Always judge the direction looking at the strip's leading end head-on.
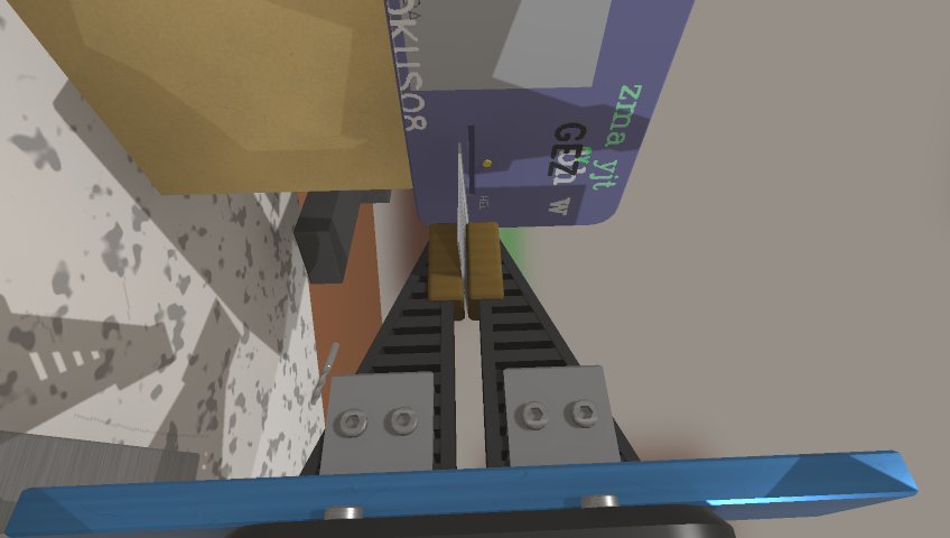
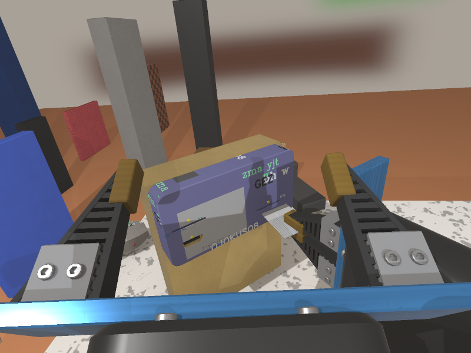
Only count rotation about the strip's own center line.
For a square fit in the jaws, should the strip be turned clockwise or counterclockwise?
counterclockwise
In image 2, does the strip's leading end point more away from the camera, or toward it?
away
